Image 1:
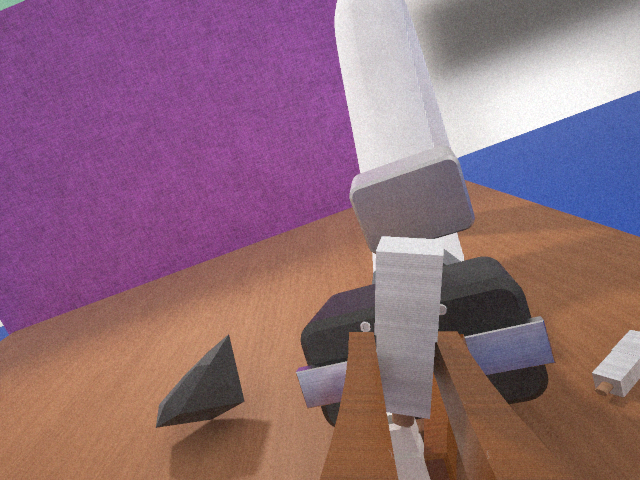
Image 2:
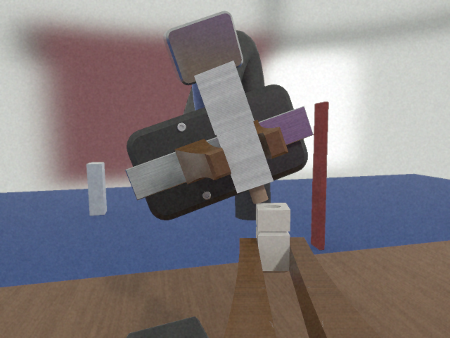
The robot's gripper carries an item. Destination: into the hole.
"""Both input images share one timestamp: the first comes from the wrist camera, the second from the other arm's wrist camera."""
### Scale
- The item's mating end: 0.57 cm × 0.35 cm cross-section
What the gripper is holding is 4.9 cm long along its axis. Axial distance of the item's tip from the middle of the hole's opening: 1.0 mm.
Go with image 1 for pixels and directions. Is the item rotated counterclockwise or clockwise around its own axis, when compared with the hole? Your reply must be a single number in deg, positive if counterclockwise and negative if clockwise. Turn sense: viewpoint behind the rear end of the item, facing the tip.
-4
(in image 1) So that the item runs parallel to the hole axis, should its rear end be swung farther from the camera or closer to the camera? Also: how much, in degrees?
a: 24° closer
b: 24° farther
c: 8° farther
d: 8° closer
c
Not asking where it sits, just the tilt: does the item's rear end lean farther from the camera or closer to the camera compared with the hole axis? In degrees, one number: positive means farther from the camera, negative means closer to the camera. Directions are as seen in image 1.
-8
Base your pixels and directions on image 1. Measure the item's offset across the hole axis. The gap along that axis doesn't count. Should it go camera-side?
No.
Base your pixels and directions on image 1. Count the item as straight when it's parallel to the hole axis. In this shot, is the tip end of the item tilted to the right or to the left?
It's tilted to the left.
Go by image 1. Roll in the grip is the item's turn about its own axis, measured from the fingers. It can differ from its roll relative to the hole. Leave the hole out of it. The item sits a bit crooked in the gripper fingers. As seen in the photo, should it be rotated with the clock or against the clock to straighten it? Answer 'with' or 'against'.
against
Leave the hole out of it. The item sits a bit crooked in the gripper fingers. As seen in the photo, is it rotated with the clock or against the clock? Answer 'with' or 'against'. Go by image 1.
with
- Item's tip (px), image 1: (402, 421)
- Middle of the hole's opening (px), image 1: (390, 419)
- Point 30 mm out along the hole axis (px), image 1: (355, 321)
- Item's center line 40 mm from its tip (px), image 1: (408, 282)
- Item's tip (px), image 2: (260, 201)
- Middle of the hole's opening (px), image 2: (272, 206)
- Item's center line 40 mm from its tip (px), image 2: (224, 96)
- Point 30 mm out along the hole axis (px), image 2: (273, 120)
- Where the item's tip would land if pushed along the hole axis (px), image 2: (260, 204)
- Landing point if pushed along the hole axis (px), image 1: (403, 425)
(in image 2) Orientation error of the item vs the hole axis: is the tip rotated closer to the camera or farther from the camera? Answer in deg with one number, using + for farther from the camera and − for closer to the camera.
-1
